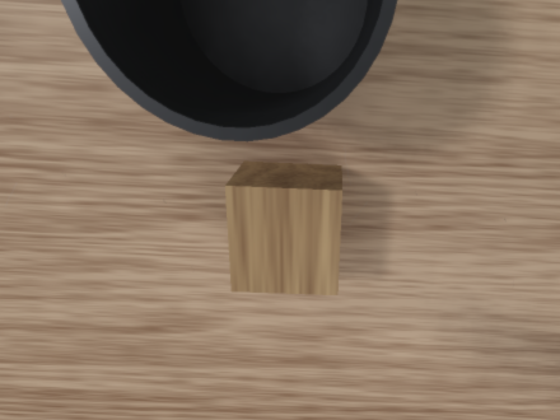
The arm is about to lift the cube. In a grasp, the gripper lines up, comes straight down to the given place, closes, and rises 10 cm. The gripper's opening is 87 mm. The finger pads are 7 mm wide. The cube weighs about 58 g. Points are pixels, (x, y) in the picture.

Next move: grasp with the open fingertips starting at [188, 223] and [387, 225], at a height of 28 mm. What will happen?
It's held firmly, and lifts cleanly.
